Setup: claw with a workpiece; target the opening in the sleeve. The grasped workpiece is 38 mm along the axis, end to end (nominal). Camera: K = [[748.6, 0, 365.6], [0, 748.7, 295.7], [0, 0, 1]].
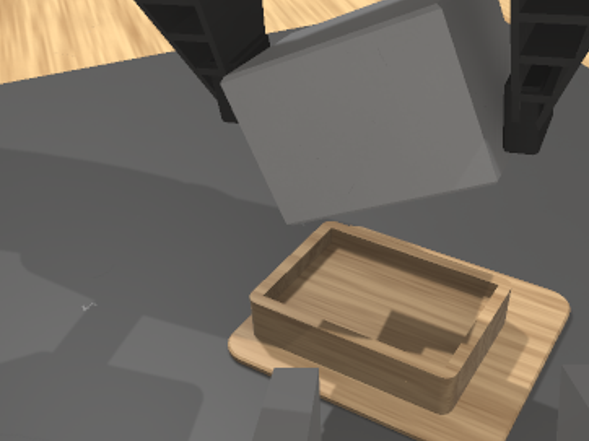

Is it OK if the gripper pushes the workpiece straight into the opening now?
Not yet. Swing the workpiece's upper end 23.1° right and 12.2° toward the camera, pivoting on its lower end. Twist it 7.8° clockwise, as seen from its upper end. Shift the workpiece 6 mm left and 7 mm away from the camera. Then slide it straight in.
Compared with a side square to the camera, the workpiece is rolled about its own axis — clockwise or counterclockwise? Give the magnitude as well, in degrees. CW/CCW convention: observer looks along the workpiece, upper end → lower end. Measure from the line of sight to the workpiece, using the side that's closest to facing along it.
clockwise, 26.9°
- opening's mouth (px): (382, 290)
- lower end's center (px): (410, 174)
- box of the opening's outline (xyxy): [262, 227, 498, 367]
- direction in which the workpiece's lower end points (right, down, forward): [0.36, 0.83, 0.43]
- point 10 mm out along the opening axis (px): (383, 262)
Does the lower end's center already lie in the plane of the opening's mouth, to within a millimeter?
no
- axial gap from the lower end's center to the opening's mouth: 43 mm
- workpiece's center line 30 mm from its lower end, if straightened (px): (418, 53)
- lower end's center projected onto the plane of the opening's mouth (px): (402, 307)
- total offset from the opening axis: 9 mm
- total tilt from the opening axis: 25.9°
